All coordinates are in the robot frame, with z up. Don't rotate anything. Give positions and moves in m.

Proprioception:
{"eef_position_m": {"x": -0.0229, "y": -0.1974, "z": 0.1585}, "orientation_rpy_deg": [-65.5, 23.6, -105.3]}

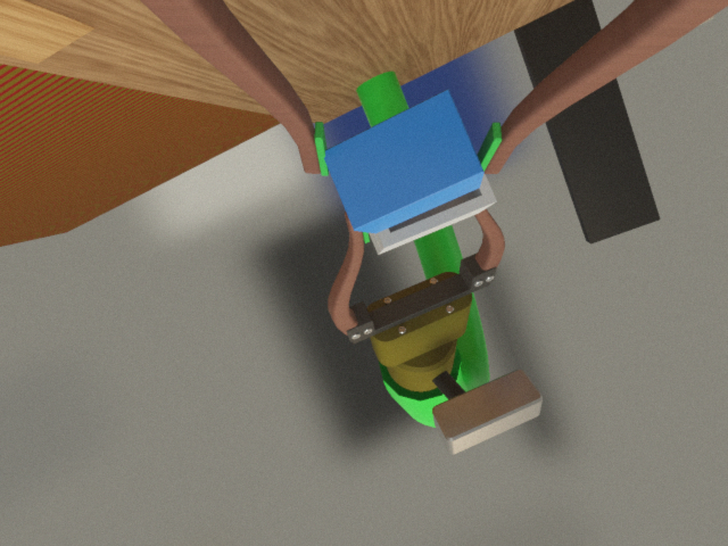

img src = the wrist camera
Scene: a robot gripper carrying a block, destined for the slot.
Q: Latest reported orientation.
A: [-65.5, 23.6, -105.3]
